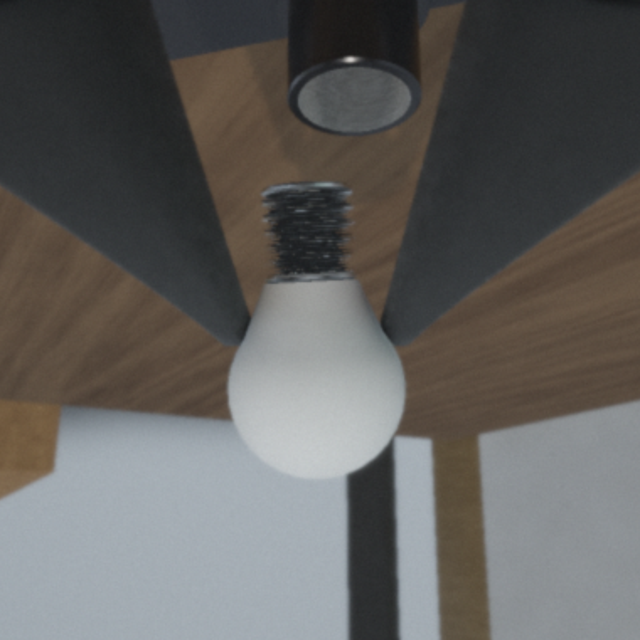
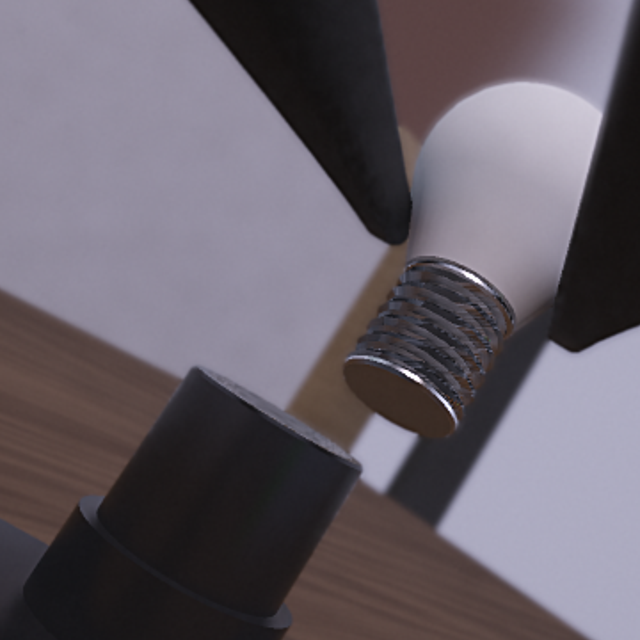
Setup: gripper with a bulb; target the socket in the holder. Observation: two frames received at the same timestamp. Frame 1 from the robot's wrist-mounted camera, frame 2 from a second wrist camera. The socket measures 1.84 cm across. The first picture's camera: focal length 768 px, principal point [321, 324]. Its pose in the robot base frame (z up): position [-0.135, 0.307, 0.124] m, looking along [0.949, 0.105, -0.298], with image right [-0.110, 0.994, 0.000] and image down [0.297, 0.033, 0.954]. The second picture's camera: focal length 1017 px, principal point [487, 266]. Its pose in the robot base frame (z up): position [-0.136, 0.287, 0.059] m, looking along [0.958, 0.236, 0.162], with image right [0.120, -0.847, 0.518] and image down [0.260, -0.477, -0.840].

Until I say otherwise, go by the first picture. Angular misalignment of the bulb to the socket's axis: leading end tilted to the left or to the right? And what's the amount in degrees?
left, 3°
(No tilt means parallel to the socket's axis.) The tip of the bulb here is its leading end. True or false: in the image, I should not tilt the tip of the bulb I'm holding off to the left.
True
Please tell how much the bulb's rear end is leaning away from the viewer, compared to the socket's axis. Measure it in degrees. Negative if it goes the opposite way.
21
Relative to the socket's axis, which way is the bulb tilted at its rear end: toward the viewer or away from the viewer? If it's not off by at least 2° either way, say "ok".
away
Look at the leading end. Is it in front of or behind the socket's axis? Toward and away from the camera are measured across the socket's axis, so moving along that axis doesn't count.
behind
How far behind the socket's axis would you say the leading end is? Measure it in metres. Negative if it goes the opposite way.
0.0145
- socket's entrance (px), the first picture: [354, 101]
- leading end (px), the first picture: [306, 187]
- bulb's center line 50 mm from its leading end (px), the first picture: [320, 461]
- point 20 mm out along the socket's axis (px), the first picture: [355, 212]
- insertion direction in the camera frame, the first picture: [0.00, -0.95, 0.30]
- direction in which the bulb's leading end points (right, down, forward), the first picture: [-0.05, -1.00, -0.06]
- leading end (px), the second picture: [396, 401]
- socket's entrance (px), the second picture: [281, 415]
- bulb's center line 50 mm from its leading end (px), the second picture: [561, 132]
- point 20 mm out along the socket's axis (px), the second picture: [377, 263]
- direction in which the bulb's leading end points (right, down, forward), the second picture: [-0.45, 0.74, -0.50]
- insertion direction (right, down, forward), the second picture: [-0.52, 0.84, -0.16]
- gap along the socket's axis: 0.0079 m
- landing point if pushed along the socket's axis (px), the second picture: [362, 457]
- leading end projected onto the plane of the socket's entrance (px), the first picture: [306, 147]
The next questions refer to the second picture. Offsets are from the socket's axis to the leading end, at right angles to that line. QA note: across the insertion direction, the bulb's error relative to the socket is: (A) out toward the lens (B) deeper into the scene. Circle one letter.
B
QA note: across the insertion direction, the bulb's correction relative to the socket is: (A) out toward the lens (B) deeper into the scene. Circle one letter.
A
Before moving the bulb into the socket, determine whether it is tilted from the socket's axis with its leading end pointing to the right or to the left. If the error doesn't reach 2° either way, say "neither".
neither
